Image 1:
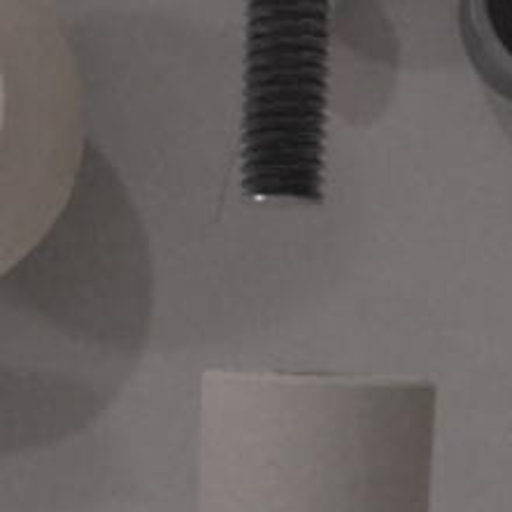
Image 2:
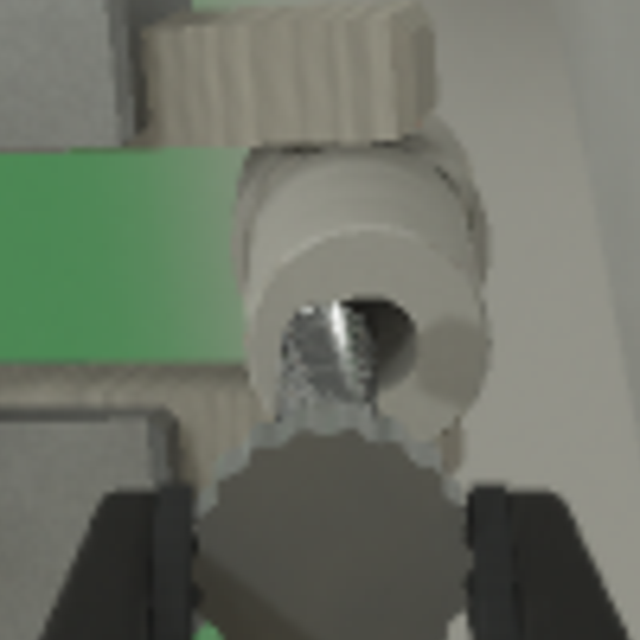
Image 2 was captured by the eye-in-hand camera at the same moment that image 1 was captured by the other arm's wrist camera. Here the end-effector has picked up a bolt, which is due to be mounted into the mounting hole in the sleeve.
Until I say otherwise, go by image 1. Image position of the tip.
[281, 205]
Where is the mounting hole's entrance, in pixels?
[319, 374]
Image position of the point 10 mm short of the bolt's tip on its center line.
[287, 45]
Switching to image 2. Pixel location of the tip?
[326, 347]
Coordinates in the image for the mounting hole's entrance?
[368, 346]
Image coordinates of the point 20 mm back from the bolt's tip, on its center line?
[328, 438]
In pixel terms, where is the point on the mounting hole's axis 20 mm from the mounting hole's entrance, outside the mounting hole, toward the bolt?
[374, 432]
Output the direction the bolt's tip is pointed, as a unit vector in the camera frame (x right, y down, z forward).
[0.00, -0.29, 0.96]
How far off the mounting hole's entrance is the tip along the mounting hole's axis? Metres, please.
0.0110 m
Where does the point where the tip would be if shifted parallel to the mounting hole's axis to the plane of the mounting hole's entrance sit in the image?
[324, 304]
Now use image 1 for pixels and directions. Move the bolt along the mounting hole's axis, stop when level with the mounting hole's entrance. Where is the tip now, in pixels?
[274, 373]
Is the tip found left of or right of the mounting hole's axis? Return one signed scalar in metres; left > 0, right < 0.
0.0031
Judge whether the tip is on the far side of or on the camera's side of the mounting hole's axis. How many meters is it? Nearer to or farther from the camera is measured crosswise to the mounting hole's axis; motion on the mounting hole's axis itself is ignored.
0.0026 m to the camera's side
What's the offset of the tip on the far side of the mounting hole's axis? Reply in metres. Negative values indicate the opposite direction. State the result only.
-0.0026
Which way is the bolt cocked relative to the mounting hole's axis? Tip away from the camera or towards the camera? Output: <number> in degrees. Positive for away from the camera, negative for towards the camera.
0.0
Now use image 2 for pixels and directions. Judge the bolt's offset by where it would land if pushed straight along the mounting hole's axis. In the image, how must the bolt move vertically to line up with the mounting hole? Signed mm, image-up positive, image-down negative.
-2.9 mm
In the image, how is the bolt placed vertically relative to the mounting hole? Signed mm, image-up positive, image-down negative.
+2.9 mm
